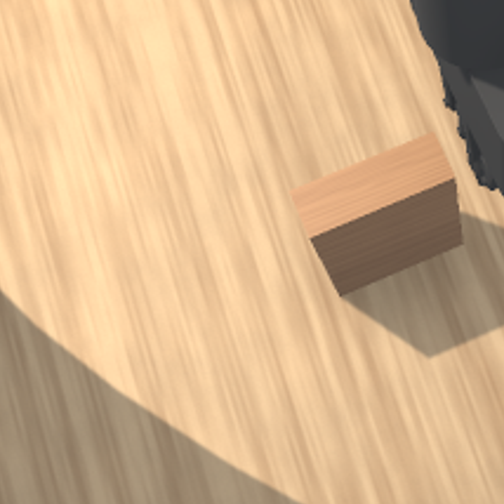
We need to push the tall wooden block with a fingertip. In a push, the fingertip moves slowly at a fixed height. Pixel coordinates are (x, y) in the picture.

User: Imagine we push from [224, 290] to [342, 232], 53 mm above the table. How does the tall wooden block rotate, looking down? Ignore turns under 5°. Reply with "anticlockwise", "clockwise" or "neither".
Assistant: neither

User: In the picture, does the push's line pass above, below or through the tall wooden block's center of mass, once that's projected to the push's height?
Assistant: Through it

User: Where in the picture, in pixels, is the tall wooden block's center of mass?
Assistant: [383, 219]
